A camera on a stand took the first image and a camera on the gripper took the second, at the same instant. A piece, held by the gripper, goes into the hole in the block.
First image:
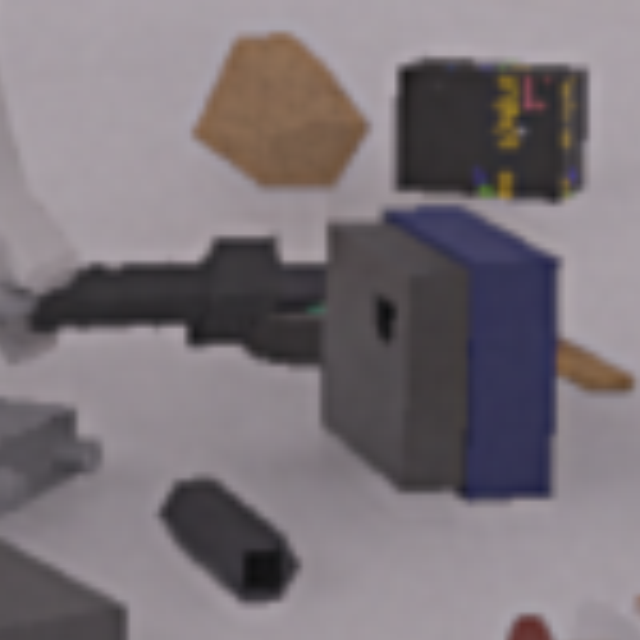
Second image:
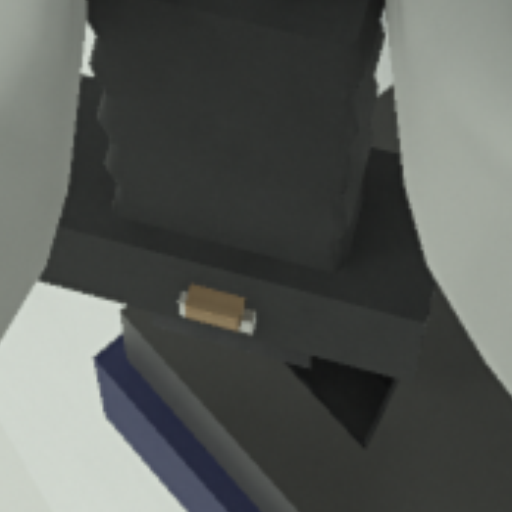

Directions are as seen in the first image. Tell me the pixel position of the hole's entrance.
(384, 319)
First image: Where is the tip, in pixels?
(320, 288)
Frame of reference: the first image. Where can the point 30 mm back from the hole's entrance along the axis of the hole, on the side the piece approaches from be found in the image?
(234, 327)
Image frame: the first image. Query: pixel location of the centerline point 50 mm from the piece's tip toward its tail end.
(59, 298)
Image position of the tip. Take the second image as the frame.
(242, 312)
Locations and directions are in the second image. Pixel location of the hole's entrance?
(337, 346)
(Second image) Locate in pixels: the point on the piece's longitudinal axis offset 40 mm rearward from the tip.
(238, 81)
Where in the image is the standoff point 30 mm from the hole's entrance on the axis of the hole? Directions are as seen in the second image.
(354, 205)
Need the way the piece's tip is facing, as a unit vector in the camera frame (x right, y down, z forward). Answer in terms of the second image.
[0.01, 0.54, 0.84]
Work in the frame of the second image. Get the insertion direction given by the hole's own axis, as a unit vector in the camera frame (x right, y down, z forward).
[0.00, 0.54, 0.84]
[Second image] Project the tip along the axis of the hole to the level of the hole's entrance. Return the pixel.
(242, 371)
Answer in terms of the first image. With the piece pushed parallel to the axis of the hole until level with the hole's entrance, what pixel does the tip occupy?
(391, 285)
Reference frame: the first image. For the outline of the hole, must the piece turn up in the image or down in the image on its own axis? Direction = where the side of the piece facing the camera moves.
down
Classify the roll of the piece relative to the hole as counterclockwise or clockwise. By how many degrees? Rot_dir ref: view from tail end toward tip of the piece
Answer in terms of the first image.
counterclockwise, 33°
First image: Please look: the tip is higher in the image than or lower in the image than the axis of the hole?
higher
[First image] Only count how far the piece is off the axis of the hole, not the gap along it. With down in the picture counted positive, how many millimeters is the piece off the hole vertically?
-6.5 mm
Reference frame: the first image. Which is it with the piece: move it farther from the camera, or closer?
Move it farther from the camera, 5.3 mm.
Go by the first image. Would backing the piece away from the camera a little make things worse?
No
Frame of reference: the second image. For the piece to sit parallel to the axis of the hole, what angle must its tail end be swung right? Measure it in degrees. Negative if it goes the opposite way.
0
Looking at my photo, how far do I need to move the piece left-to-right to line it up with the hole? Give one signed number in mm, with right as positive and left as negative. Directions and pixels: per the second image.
+7.9 mm
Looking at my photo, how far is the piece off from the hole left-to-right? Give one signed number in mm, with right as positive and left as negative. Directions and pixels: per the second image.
-7.9 mm
